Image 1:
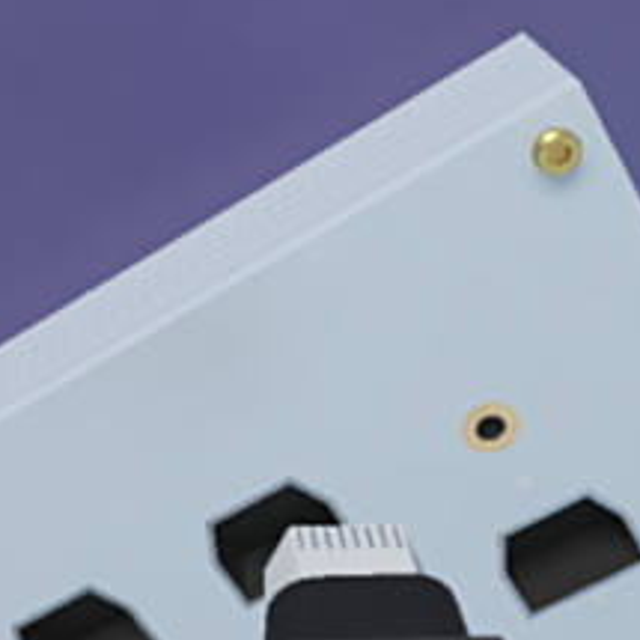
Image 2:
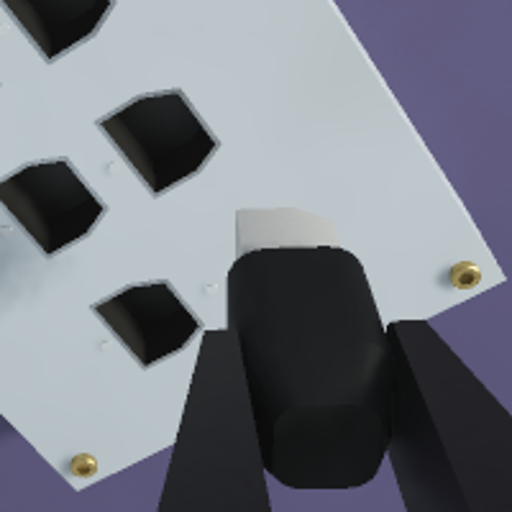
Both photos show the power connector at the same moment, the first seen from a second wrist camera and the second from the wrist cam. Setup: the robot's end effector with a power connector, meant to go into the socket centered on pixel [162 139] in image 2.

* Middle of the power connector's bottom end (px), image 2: (282, 255)
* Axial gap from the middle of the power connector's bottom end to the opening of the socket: 27.3 mm
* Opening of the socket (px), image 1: (277, 540)

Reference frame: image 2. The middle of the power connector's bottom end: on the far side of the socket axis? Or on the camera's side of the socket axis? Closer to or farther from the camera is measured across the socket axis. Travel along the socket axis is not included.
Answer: Far side

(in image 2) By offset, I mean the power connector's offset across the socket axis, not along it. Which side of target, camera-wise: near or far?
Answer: Far.
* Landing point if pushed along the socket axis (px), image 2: (256, 152)
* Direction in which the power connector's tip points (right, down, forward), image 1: [0.00, -0.45, 0.89]
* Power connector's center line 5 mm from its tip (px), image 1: (350, 607)

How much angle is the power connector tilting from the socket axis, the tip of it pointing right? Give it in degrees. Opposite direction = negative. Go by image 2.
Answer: 1
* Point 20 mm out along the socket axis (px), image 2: (169, 210)
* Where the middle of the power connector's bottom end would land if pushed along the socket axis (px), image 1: (306, 437)
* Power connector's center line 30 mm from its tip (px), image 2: (320, 422)
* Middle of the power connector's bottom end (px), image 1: (342, 575)

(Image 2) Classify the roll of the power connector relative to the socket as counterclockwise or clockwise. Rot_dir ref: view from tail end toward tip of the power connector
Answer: Clockwise

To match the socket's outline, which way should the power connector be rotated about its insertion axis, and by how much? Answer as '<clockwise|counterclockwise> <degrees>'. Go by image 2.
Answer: counterclockwise 31
